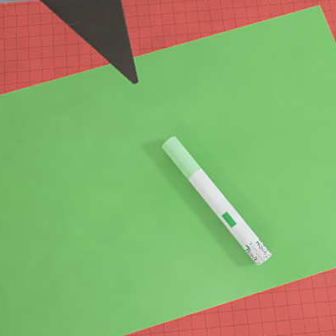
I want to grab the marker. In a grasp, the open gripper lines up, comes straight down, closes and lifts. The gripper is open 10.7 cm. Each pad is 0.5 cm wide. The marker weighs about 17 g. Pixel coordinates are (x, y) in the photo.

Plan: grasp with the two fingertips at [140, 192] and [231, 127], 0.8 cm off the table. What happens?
It's held firmly, and lifts cleanly.
